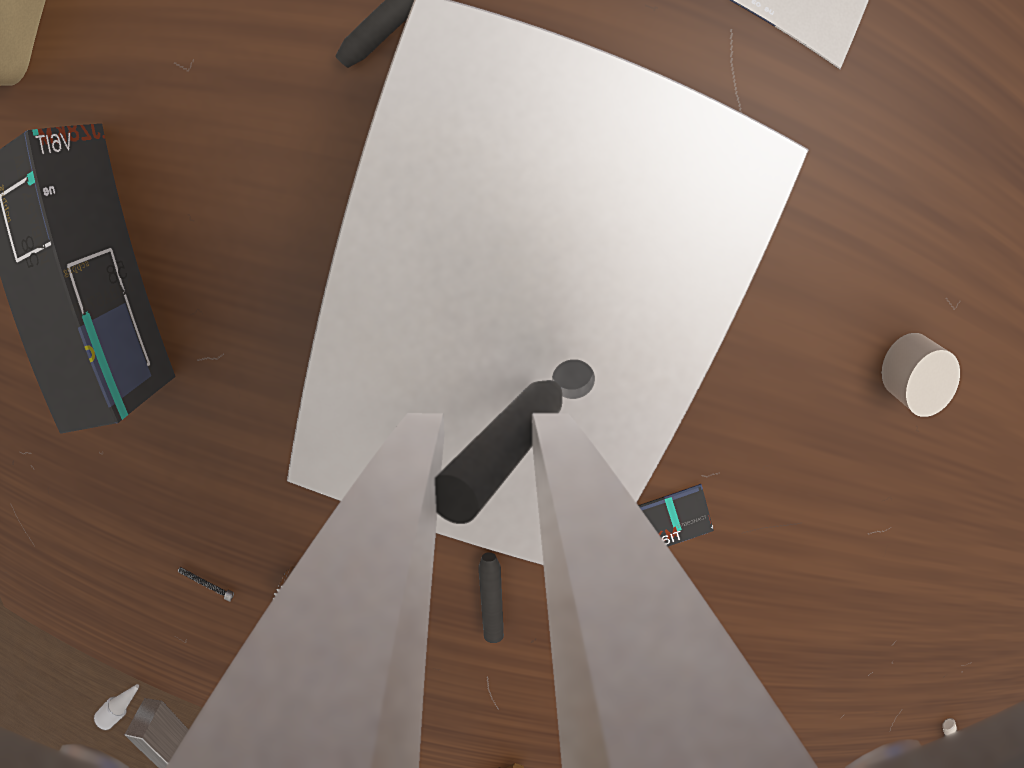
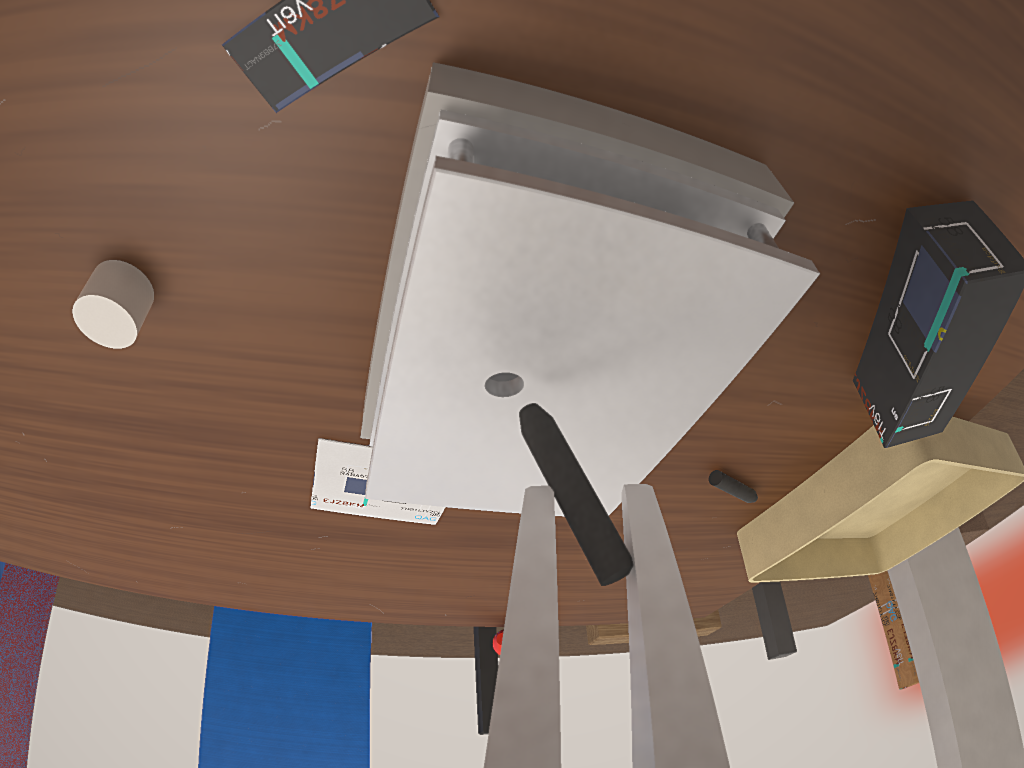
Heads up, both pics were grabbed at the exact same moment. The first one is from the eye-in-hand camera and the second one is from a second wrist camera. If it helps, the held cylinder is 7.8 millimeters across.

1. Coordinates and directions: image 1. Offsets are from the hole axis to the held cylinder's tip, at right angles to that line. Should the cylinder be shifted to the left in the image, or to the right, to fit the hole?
It should be shifted to the right.
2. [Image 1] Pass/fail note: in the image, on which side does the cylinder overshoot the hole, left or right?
Left
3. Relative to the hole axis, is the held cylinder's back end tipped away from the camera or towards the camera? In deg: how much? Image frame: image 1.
towards, 5 degrees
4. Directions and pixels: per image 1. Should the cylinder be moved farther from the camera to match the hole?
Yes
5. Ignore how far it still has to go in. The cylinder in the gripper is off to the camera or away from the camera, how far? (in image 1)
To the camera, 1.1 mm.
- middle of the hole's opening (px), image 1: [573, 379]
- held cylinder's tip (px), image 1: [550, 391]
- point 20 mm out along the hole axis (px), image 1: [580, 424]
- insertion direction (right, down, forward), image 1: [0.04, -0.41, 0.91]
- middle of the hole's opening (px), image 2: [504, 385]
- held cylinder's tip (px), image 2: [528, 410]
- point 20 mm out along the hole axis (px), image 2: [509, 460]
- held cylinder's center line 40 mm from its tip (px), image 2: [614, 568]
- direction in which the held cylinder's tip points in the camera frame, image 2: [-0.40, -0.73, 0.55]
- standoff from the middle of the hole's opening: 7.2 mm
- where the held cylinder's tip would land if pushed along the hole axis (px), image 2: [526, 384]
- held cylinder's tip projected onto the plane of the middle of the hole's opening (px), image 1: [549, 377]
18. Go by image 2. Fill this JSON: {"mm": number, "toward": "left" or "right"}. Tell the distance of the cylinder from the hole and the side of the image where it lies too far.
{"mm": 5.0, "toward": "right"}
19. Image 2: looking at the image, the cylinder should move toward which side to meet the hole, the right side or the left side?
the left side
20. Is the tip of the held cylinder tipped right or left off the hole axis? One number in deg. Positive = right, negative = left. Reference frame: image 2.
-20
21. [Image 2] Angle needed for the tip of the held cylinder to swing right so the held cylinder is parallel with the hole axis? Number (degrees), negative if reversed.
20
